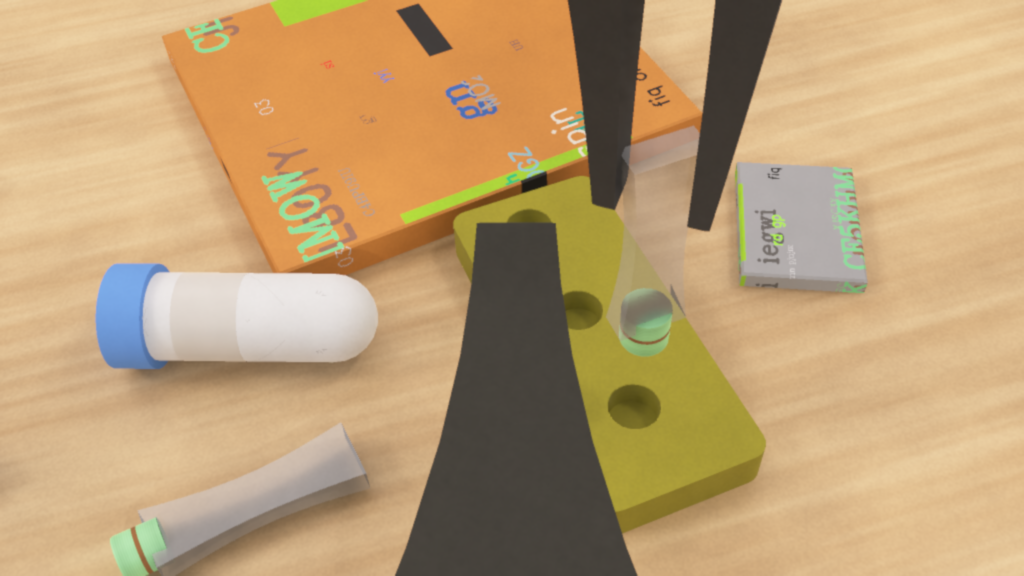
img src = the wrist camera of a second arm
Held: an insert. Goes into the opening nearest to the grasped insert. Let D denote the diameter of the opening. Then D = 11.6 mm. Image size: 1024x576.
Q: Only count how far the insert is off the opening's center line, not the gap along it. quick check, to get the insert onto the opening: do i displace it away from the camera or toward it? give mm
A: toward the camera, 2.9 mm
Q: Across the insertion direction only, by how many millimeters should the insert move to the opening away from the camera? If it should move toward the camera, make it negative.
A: -2.9 mm
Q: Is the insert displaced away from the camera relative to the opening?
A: Yes
